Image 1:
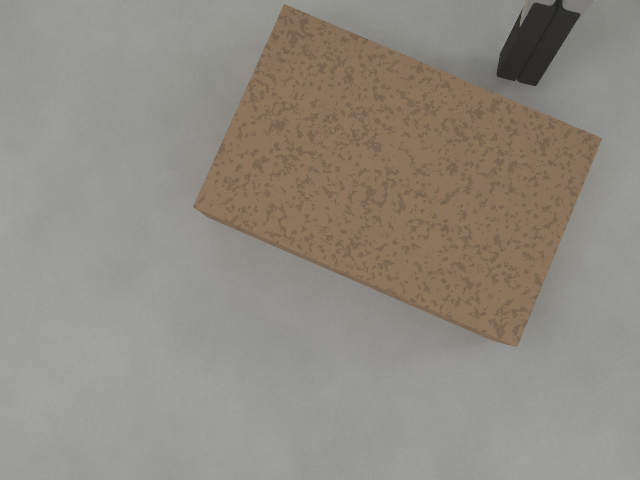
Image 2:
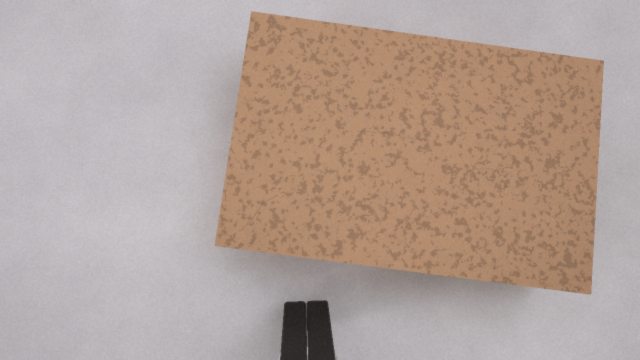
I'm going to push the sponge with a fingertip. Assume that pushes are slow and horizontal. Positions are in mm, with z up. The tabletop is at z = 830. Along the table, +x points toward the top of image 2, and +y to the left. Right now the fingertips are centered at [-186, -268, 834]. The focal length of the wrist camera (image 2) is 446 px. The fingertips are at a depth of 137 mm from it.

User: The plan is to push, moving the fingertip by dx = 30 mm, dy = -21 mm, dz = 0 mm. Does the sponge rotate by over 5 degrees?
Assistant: No

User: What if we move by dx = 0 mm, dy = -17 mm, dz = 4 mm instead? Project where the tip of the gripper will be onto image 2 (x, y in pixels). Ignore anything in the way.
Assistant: [362, 317]
